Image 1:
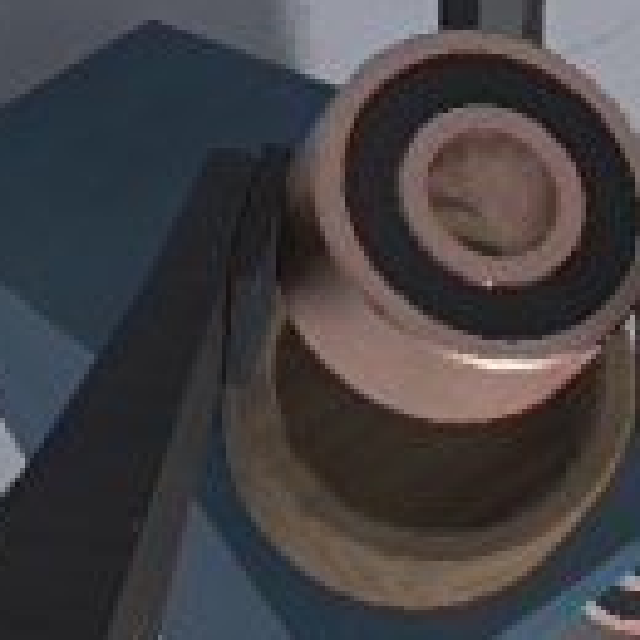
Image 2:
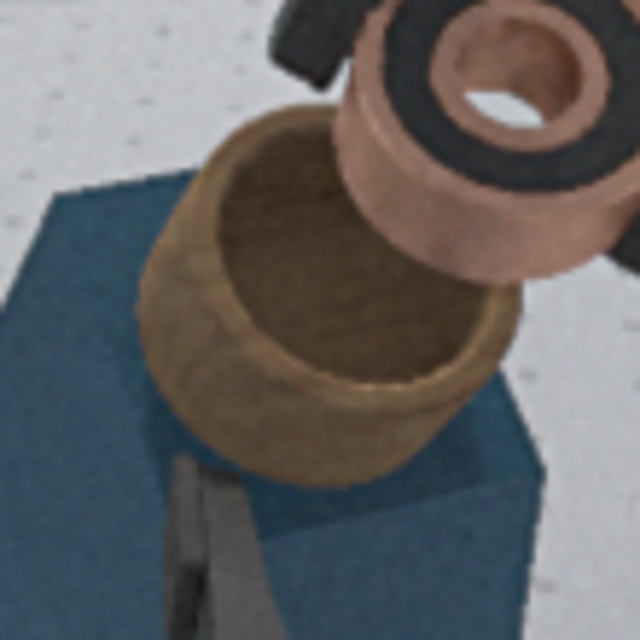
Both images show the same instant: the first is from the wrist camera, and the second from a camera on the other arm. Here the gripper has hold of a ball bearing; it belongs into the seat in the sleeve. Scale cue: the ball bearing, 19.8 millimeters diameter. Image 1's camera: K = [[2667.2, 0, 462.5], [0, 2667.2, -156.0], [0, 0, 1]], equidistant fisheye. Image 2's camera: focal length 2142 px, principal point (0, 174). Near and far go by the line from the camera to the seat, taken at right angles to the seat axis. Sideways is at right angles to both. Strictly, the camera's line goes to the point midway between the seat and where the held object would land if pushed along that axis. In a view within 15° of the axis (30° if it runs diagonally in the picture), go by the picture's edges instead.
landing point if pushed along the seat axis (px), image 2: (383, 277)
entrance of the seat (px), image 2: (358, 251)
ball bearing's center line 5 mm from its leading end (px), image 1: (470, 220)

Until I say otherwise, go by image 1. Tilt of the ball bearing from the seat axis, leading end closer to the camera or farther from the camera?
closer

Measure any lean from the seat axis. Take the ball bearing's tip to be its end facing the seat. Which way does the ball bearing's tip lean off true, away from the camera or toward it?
Toward
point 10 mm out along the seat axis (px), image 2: (410, 183)
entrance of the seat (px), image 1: (437, 369)
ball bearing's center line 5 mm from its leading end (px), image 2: (507, 103)
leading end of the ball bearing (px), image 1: (441, 254)
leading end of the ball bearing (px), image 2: (491, 142)
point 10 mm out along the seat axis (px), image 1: (458, 324)
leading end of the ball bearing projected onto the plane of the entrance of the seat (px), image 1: (403, 348)

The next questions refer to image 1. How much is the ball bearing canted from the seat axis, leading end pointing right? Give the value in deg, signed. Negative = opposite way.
-8

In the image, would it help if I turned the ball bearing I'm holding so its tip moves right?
Yes
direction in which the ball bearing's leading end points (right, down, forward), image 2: [0.00, 0.48, 0.88]
